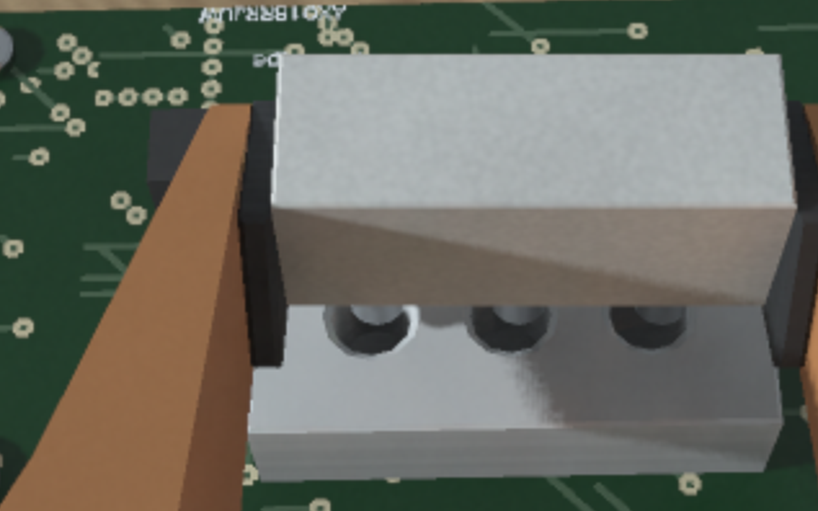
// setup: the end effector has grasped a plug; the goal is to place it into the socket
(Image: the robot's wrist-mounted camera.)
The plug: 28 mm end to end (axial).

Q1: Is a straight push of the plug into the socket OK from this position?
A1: Not yet. Tilt the plug's top 2° toward the camera, pivoting on its leading end. Then guide it straight in.
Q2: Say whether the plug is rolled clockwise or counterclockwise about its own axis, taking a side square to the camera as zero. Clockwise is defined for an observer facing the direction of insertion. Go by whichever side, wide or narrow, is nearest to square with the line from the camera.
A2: Counterclockwise
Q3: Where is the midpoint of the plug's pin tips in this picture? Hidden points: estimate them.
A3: x=518, y=299
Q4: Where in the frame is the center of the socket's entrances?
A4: x=510, y=312
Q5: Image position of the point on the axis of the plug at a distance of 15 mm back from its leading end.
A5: x=525, y=213
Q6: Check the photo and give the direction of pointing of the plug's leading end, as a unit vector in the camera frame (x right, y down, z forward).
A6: [0.00, 0.49, 0.87]
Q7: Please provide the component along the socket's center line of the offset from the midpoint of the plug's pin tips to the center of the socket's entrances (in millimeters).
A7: 2.6
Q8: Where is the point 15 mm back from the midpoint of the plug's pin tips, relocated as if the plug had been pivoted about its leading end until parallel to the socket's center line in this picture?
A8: x=523, y=220
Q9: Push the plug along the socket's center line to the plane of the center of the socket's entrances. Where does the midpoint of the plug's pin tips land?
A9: x=518, y=311
